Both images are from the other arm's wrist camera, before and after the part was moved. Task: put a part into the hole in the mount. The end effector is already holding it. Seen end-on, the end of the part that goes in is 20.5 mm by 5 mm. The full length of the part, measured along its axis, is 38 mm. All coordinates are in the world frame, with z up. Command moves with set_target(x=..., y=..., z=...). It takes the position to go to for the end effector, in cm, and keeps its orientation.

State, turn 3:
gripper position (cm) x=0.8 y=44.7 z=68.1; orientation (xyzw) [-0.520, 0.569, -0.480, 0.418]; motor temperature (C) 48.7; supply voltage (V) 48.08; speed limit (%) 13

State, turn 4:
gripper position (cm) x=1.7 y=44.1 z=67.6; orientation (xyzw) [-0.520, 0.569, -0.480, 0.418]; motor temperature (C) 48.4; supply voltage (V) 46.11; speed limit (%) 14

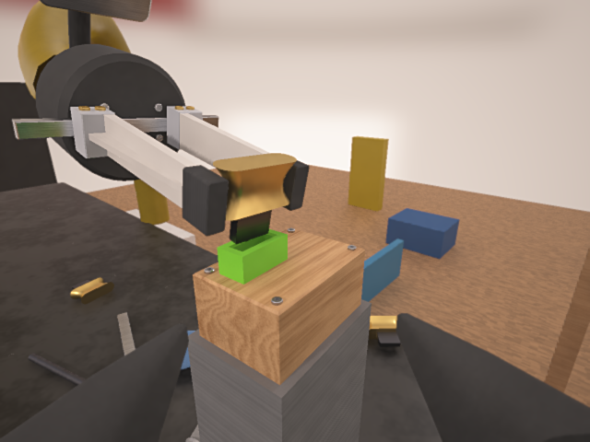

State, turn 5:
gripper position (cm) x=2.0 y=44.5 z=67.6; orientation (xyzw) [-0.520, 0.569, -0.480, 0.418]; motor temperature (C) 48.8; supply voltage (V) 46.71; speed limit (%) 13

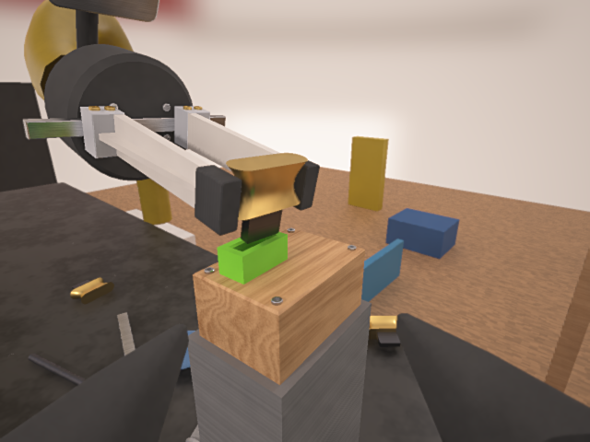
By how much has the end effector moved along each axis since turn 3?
x=1.2 y=-0.2 z=-0.5
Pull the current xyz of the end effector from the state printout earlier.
x=2.0 y=44.5 z=67.6
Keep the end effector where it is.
set_target(x=2.0, y=44.5, z=67.6)
